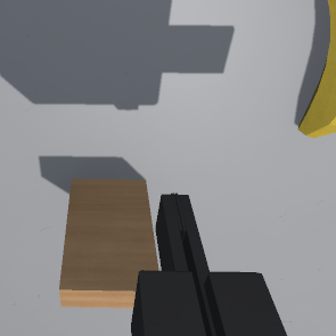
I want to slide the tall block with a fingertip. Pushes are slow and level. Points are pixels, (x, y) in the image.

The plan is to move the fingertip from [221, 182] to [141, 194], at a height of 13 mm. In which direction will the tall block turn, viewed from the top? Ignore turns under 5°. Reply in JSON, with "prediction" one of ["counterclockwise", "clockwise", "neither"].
{"prediction": "neither"}
